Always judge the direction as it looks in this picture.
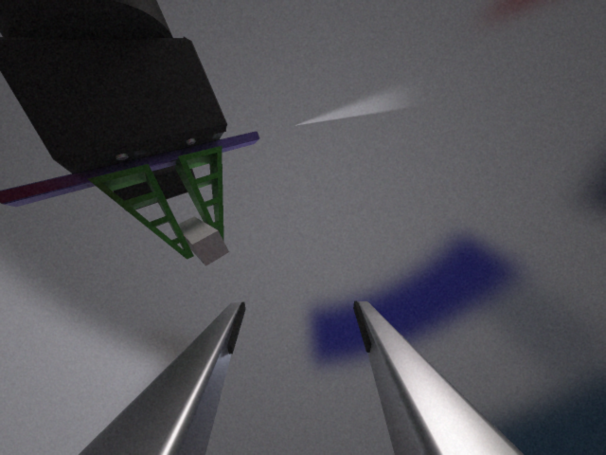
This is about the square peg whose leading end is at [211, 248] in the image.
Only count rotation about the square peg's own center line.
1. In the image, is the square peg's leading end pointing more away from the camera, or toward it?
toward

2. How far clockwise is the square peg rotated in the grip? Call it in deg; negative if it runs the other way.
-4.9
